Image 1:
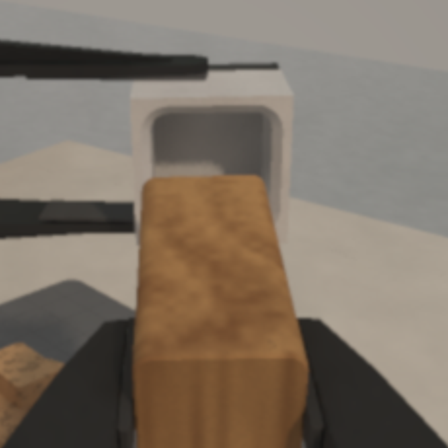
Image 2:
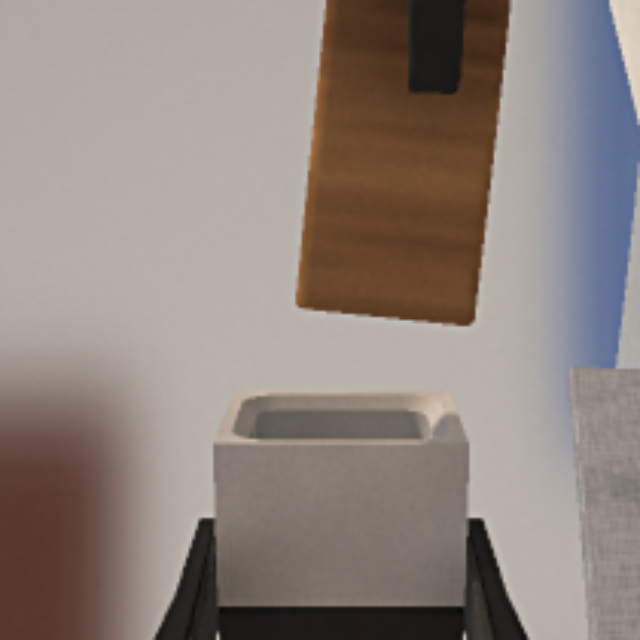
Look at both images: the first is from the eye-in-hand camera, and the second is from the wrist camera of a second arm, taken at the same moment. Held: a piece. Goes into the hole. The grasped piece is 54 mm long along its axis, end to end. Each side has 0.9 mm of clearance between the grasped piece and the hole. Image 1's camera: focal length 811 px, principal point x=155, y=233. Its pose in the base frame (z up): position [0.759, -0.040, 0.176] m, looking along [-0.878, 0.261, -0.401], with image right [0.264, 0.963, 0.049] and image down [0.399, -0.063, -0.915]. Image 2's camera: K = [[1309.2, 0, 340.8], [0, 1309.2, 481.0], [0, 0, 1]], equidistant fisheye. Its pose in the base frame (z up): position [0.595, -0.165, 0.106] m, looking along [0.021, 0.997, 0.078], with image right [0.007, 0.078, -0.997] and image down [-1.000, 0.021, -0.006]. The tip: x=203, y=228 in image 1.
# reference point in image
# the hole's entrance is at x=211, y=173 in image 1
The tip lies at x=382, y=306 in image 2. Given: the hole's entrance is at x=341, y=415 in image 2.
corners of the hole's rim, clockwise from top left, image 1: x=149, y=116, x=273, y=113, x=270, y=227, x=153, y=229
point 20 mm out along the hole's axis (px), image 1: x=215, y=210
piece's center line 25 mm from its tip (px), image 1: x=209, y=303
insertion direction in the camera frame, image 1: [0.02, -0.41, 0.91]
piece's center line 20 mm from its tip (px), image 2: x=398, y=160
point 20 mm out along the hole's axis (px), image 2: x=341, y=273
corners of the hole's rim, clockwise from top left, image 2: x=257, y=397, x=425, y=397, x=437, y=436, x=244, y=436
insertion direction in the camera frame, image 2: [0.00, 0.96, 0.27]
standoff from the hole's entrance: 15.7 mm
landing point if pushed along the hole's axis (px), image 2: x=381, y=419
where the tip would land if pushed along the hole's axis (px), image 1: x=201, y=198
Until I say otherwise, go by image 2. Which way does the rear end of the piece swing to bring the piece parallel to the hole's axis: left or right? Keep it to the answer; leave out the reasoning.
left
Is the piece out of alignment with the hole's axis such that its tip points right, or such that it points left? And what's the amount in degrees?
5.9° left
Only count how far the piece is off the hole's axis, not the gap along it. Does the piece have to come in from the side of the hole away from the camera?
No
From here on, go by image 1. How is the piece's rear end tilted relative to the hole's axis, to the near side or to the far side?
far side
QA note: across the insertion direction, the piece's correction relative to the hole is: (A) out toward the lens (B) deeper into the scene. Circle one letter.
A
